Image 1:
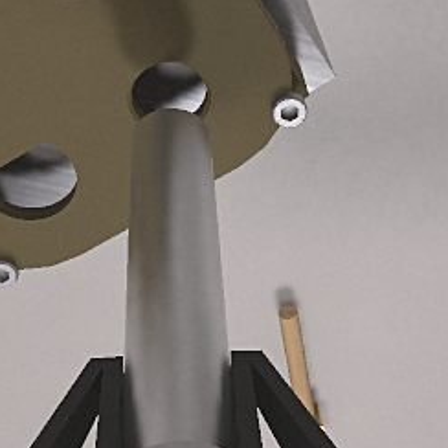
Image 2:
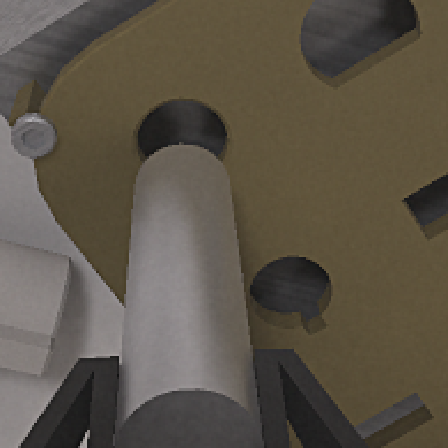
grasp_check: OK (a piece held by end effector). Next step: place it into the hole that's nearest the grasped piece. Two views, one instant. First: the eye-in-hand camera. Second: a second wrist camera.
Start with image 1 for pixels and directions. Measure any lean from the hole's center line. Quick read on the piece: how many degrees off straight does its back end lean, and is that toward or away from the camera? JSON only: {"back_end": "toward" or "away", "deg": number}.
{"back_end": "away", "deg": 6.2}
